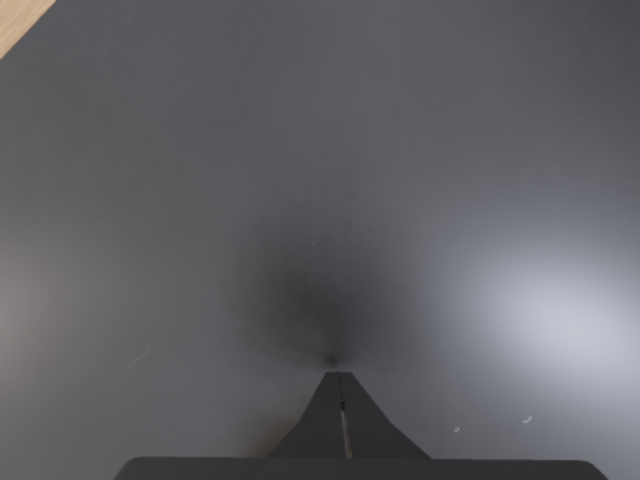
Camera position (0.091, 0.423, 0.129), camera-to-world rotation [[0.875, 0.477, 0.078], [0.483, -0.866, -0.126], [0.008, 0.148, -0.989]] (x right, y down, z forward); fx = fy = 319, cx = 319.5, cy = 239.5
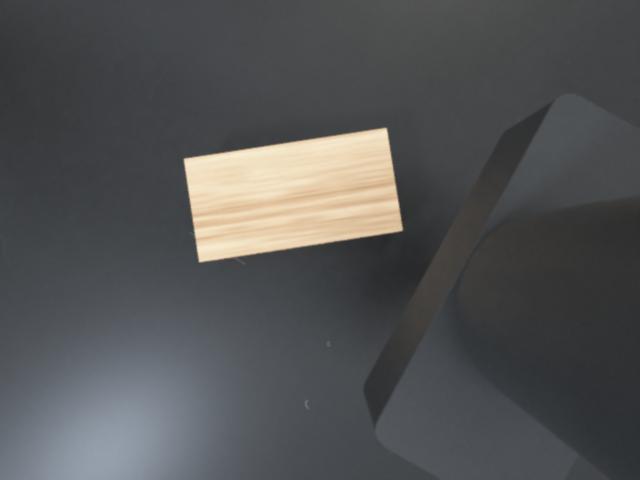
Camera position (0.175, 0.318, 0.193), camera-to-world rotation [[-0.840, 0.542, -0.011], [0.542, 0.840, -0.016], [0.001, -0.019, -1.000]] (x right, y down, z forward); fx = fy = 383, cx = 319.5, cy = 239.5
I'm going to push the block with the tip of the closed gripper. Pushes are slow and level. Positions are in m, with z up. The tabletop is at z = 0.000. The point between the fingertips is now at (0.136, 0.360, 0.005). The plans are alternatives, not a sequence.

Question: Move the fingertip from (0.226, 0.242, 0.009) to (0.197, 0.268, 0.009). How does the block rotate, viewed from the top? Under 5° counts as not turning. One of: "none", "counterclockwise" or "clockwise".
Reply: none

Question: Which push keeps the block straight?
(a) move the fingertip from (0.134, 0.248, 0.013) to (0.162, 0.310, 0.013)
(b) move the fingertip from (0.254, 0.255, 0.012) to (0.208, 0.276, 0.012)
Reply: (b)
